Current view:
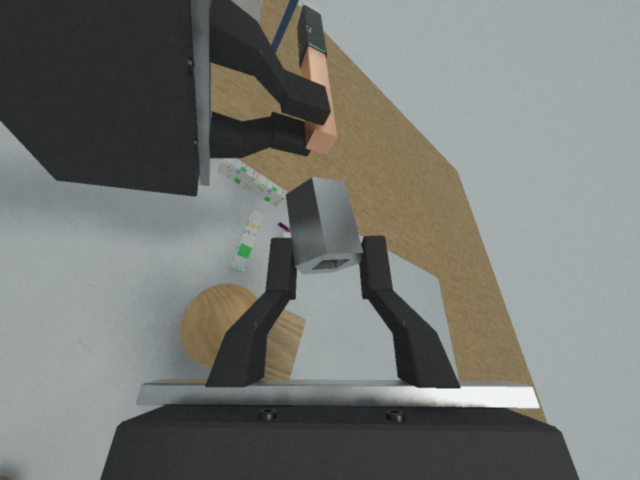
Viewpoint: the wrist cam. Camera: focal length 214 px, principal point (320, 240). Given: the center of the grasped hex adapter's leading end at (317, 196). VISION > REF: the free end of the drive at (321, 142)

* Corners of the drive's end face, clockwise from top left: (315, 128), (338, 136), (326, 154), (305, 148)
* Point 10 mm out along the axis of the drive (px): (322, 157)
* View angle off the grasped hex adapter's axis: 57°
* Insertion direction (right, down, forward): [-0.07, -0.91, 0.41]
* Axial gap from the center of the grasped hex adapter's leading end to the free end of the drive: 30.8 mm
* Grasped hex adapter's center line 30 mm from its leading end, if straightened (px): (321, 255)
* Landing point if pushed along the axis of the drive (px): (313, 149)

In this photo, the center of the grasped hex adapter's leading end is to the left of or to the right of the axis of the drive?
Left

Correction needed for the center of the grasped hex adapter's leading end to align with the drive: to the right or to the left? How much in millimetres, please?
Right, 4.6 mm

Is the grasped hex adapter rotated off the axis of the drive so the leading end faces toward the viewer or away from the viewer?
Toward

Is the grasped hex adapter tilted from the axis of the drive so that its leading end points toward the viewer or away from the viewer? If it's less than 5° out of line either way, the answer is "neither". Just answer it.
neither

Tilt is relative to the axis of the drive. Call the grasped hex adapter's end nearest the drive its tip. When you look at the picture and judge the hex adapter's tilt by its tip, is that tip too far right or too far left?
The tip is too far left.

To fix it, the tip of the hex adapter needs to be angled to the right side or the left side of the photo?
It needs to be angled to the right side.

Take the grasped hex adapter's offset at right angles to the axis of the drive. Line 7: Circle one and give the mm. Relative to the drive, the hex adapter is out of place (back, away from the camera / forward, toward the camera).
Back, away from the camera, 4.0 mm

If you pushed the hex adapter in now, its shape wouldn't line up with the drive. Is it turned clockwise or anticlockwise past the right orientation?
It's turned anticlockwise past it.
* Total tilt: 6°
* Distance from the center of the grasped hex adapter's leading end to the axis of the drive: 6.1 mm
